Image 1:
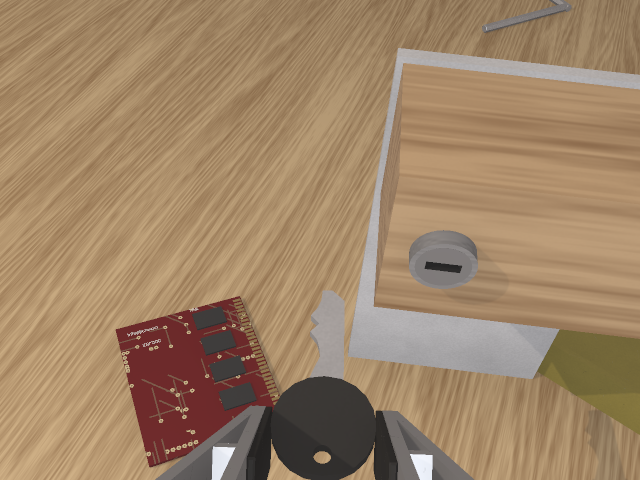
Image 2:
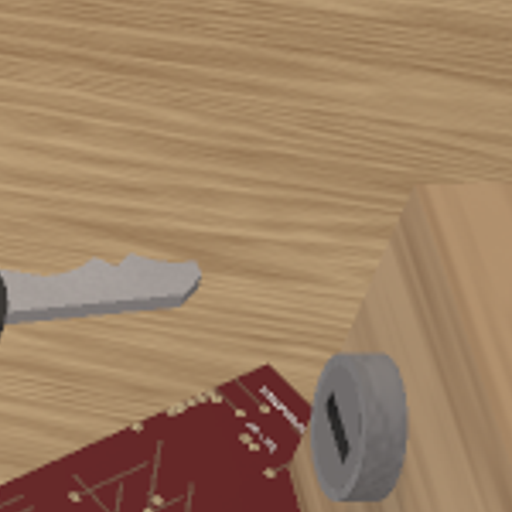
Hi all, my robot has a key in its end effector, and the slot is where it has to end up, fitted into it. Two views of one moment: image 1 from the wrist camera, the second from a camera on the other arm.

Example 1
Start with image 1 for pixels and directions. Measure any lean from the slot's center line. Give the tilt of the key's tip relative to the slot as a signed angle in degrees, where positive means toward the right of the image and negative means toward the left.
-3.8°
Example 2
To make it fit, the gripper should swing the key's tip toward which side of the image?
Right
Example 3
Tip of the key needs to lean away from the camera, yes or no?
Yes
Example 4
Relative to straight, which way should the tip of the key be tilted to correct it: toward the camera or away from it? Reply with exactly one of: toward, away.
away
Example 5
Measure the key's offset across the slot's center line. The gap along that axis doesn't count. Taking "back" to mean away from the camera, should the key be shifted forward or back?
forward
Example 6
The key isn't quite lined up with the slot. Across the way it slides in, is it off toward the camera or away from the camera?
away
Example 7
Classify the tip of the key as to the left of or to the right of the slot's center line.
Left
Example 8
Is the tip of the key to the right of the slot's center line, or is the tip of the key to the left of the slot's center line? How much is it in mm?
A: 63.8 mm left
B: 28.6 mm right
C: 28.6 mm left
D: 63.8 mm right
C
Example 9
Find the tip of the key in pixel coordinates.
(327, 293)
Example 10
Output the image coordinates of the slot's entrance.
(443, 267)
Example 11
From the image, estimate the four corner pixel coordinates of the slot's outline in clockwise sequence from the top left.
(426, 261), (462, 265), (460, 273), (424, 268)
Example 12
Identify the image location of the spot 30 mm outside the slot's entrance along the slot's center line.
(445, 367)
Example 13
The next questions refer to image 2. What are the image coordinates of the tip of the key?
(197, 274)
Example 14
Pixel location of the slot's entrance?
(337, 427)
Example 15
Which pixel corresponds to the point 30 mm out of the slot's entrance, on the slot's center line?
(79, 430)
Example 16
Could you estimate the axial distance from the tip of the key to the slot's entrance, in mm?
9.8 mm
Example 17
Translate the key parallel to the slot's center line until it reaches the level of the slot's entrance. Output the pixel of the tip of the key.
(277, 274)
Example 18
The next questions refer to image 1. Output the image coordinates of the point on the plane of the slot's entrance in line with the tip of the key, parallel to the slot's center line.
(331, 263)
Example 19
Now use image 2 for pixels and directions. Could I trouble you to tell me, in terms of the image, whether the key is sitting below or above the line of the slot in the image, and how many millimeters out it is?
Above, 18.5 mm
